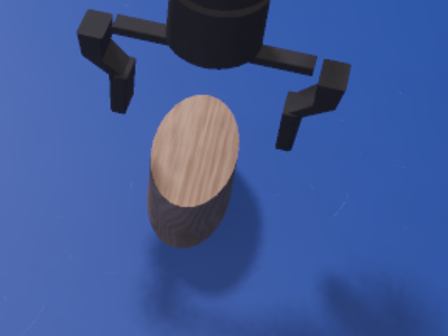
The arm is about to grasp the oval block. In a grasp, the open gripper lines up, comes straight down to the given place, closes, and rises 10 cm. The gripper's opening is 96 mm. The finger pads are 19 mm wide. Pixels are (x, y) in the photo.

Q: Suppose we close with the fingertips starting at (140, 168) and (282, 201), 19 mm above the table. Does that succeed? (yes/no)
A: yes
